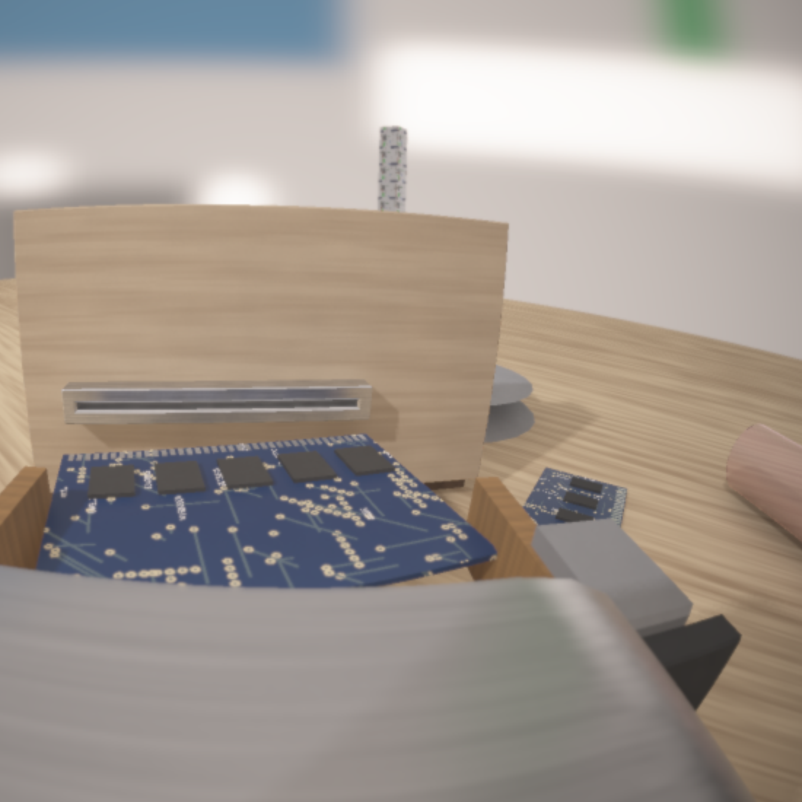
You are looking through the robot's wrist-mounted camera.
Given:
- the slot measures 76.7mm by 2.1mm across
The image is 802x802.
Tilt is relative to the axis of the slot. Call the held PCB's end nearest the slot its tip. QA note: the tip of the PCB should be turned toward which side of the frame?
Right
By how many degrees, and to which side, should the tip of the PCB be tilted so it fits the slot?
8° to the right
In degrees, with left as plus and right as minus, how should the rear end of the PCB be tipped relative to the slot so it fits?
+8°
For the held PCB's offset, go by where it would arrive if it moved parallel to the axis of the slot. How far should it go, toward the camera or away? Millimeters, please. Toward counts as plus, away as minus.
+6 mm
